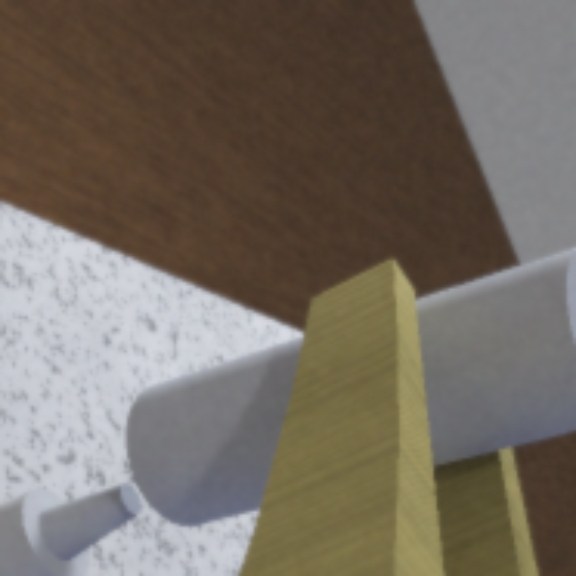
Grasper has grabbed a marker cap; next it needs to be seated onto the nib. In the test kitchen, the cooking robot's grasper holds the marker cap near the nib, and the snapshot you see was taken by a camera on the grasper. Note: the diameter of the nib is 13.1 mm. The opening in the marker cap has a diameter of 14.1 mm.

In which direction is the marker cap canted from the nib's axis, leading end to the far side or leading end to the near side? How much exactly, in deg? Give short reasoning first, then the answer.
If it were straight, the marker cap would be seen about 64° from end-on
It's seen about 50° from end-on
Its back end leans 64 - 50 = 14° to the near side, so its leading end points to the far side
So: 14° to the far side
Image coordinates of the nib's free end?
[131, 498]
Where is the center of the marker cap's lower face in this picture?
[175, 455]
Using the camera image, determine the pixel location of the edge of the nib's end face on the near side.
[123, 502]
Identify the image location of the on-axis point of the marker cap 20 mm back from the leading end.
[318, 414]
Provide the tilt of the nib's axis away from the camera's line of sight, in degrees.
62
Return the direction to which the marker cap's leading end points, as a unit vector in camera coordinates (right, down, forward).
[-0.84, 0.20, 0.51]
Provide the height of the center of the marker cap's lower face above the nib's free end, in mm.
6.8
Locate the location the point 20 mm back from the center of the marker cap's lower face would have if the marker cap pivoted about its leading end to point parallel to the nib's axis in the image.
[327, 381]
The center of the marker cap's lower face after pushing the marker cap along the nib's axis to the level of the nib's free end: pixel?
[126, 479]
